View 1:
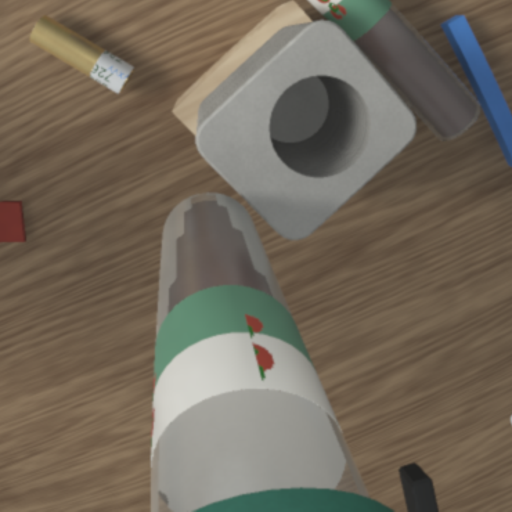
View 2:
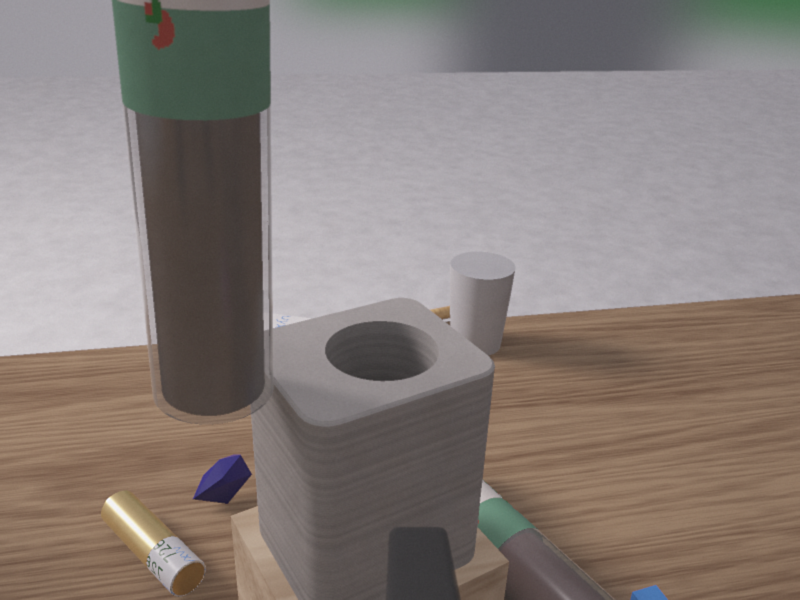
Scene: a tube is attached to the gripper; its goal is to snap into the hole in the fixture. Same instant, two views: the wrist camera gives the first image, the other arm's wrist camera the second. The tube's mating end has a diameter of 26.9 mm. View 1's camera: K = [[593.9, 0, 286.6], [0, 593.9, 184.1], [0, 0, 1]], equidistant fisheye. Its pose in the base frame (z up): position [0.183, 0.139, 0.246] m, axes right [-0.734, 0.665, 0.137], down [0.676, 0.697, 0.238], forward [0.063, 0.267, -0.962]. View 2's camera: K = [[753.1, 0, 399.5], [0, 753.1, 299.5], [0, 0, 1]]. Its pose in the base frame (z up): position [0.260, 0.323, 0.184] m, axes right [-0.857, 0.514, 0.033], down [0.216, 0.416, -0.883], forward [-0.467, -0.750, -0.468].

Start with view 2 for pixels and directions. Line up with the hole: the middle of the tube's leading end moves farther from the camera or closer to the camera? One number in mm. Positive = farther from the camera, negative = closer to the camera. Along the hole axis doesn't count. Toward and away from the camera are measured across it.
19
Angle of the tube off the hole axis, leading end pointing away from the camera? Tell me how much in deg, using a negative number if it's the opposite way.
0.7
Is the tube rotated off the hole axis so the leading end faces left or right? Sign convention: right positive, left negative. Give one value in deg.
-2.1
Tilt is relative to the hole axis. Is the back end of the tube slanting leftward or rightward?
It slants rightward.
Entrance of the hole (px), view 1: [320, 127]
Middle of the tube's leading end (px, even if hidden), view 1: [209, 236]
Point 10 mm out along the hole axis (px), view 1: [328, 132]
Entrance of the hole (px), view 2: [382, 349]
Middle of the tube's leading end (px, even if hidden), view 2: [214, 391]
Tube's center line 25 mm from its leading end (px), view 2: [209, 295]
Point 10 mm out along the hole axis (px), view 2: [383, 315]
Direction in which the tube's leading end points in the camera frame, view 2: [-0.07, 0.88, 0.47]
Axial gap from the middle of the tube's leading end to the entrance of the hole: 2 mm
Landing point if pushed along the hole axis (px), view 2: [215, 398]
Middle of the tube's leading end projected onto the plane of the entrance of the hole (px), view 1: [209, 234]
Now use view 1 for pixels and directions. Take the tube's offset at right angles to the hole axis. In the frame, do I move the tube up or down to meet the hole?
up
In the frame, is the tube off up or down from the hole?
down
